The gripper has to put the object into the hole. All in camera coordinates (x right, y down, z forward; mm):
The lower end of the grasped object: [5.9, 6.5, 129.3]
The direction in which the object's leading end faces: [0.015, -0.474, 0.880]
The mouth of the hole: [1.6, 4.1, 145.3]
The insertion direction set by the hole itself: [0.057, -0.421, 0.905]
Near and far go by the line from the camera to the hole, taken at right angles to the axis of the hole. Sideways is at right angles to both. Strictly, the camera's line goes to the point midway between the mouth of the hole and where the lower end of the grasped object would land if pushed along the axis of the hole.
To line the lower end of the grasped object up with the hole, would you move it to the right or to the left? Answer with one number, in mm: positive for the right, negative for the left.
-5

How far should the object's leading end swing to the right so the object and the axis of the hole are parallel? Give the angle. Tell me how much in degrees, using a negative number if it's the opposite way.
3

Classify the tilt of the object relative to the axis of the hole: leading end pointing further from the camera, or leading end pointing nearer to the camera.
Nearer

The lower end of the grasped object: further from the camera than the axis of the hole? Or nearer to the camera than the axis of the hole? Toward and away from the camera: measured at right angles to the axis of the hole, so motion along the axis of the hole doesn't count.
Nearer
